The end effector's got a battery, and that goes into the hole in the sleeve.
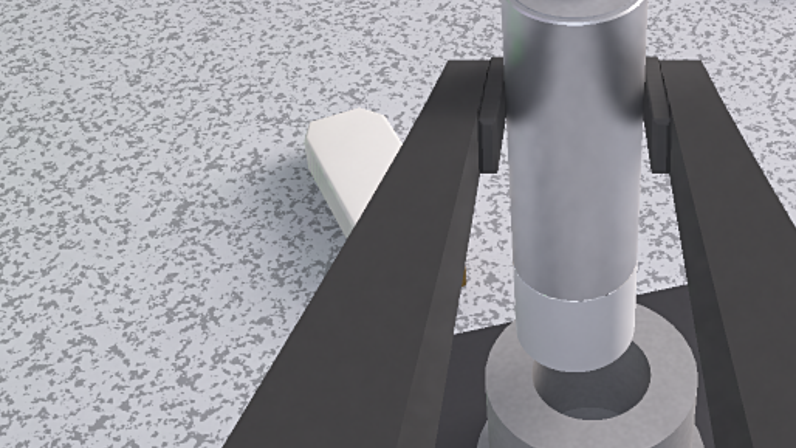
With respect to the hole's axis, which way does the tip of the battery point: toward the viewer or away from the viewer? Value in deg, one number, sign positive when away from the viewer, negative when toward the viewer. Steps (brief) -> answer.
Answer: If it were straight, the battery would be seen about 43° from end-on
It's seen about 41° from end-on
Its top leans 43 - 41 = 2° toward the viewer, so its tip points away from the viewer
So: +2

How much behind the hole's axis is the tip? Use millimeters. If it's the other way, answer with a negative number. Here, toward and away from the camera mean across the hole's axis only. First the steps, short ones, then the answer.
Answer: Tip at (575,326), hole at (591,372)
Gap along the axis ≈ 7.3 mm
Pushed straight in, it lands at (575,367)
Its miss has a component of 4.3 px away from the viewer
Scale that way ≈ 6.27 px/mm
Offset = 4.3 / 6.27 = 0.7 mm
So: +0.7
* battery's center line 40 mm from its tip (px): (574,62)
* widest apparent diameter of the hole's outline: 119 px
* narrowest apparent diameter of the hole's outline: 92 px
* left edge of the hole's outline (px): (532,371)
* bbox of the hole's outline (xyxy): [532, 328, 650, 420]
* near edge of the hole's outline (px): (591,420)
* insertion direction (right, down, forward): [0.00, 0.82, 0.57]
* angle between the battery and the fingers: 71°
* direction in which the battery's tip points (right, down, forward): [0.00, 0.80, 0.60]
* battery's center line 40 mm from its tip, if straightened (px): (575,52)
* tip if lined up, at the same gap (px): (591,331)
